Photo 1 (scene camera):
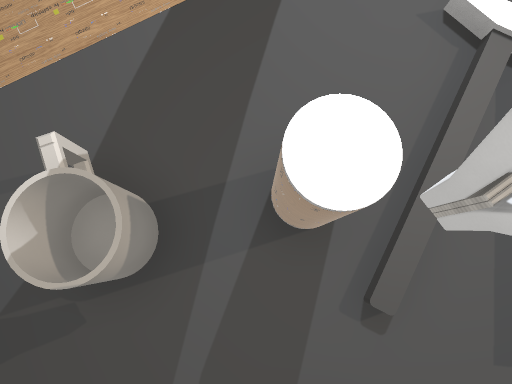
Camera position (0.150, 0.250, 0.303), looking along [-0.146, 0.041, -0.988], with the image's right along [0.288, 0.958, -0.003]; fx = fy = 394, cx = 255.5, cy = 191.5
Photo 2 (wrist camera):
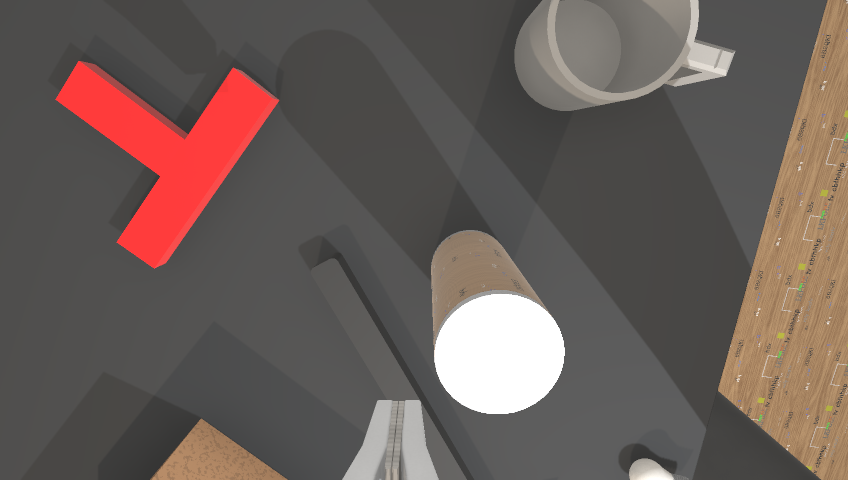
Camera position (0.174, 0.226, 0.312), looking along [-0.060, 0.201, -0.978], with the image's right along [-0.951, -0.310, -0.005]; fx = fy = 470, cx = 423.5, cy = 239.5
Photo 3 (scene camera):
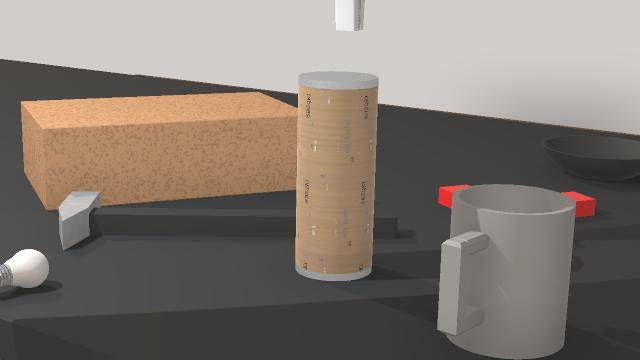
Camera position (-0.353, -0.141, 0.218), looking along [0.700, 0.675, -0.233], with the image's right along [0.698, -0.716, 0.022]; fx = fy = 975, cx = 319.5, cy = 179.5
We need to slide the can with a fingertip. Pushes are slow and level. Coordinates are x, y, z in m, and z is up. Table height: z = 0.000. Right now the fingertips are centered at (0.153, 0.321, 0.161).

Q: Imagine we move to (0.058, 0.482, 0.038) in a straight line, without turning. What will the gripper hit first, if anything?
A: Nothing
